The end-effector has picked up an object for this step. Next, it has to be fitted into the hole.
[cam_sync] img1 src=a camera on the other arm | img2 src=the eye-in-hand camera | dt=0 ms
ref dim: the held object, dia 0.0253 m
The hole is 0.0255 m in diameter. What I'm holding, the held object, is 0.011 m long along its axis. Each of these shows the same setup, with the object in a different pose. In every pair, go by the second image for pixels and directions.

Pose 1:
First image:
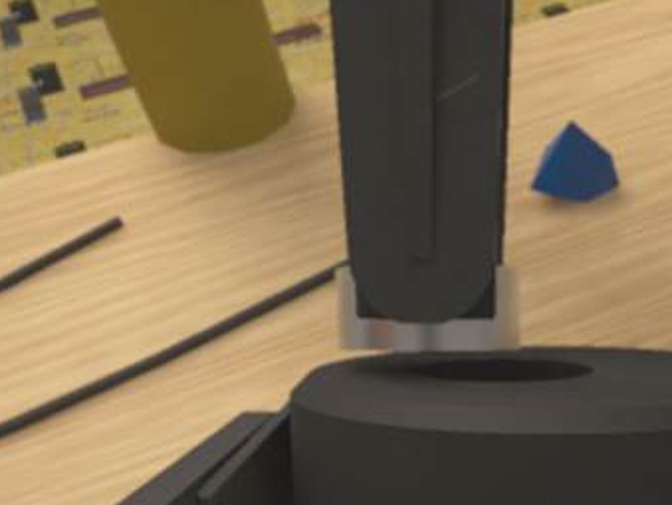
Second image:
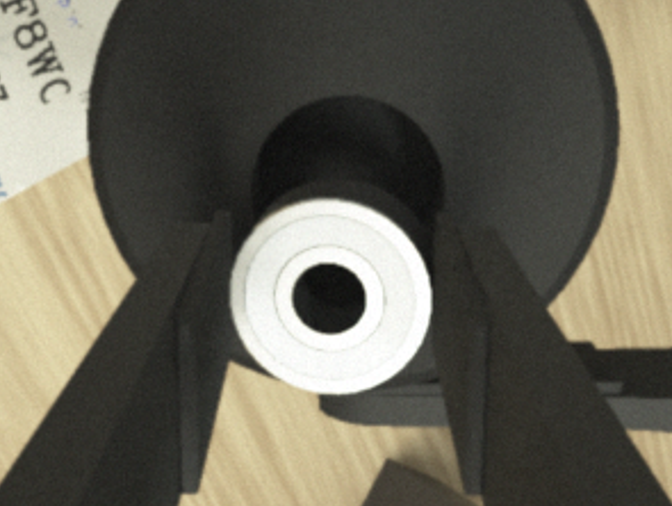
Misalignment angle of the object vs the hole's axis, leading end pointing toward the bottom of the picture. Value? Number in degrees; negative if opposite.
0

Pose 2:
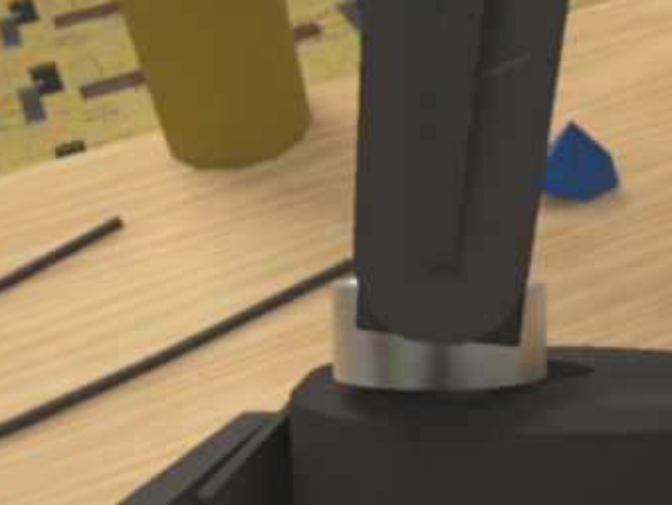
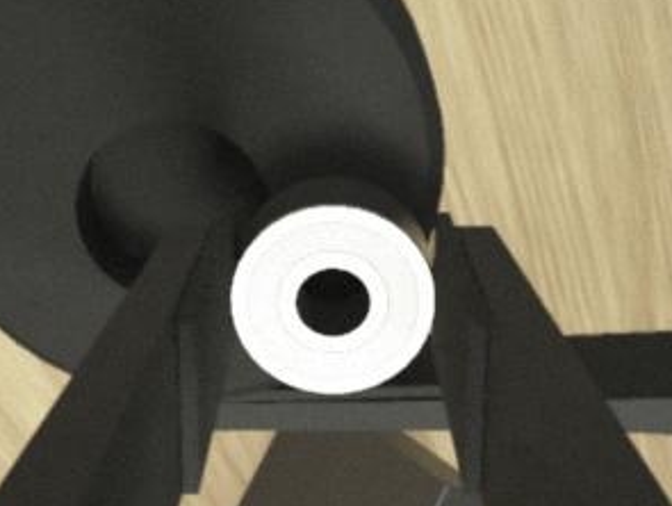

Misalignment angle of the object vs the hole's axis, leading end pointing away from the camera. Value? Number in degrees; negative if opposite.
0

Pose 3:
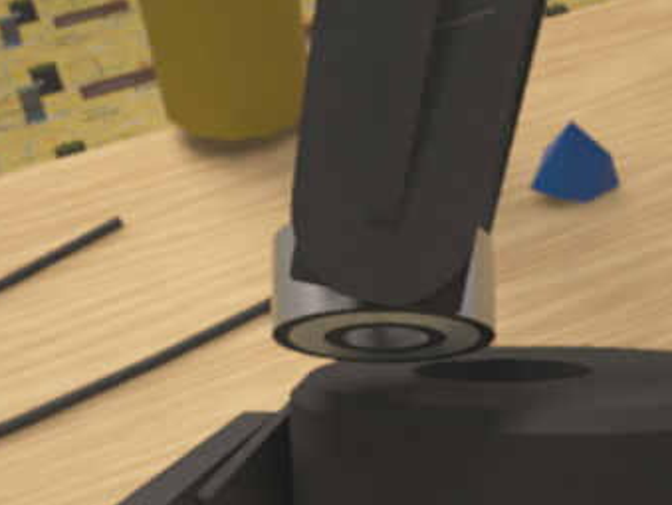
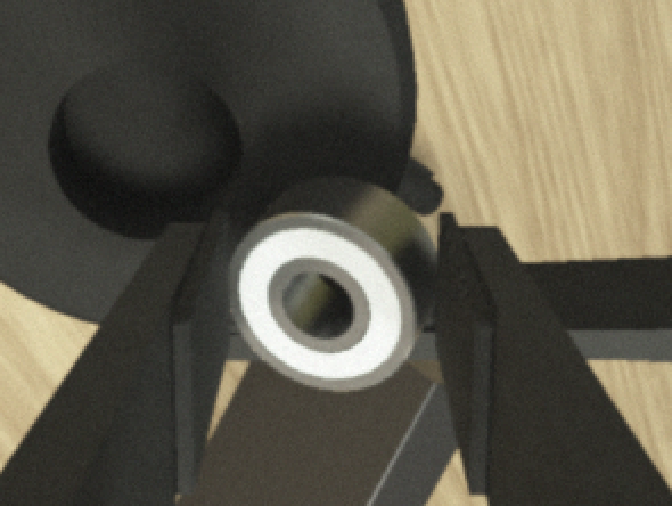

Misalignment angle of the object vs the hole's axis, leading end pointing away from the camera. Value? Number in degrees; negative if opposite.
-6

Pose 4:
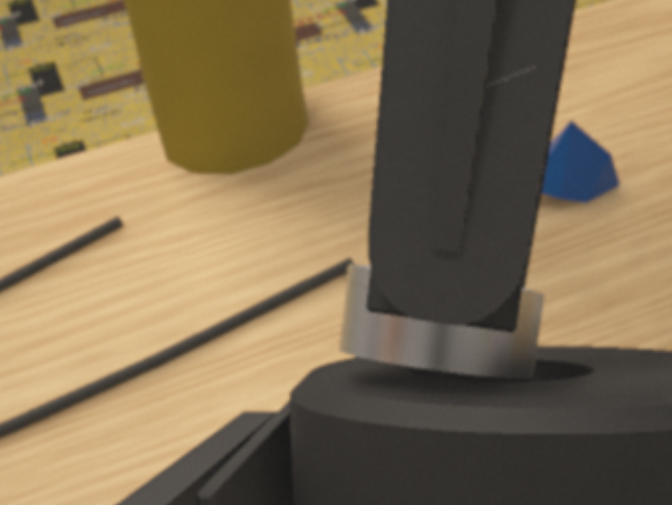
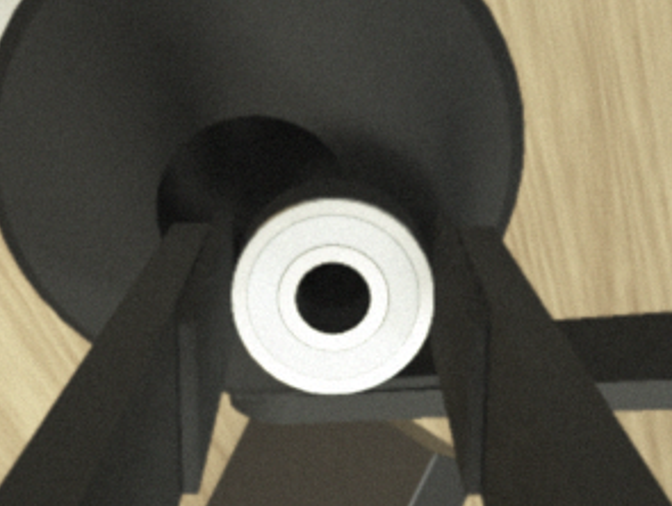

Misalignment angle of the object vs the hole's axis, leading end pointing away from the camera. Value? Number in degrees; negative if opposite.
8

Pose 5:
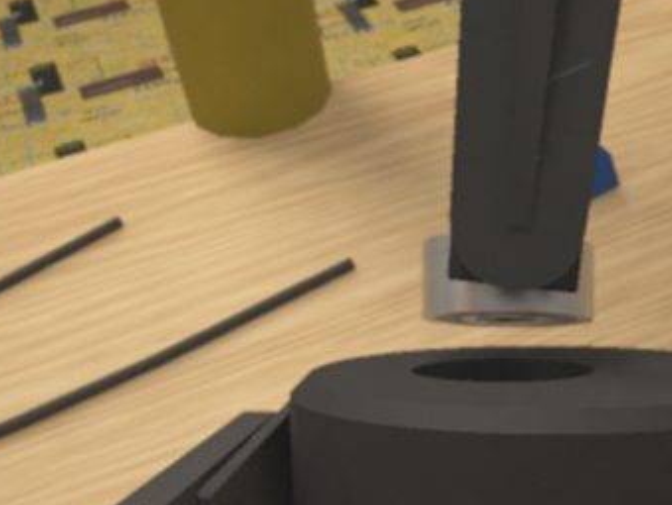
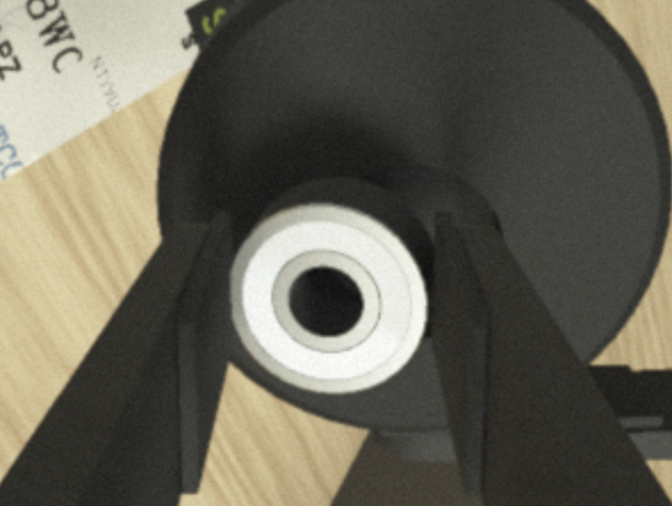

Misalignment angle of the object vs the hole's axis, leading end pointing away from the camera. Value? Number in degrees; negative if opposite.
1
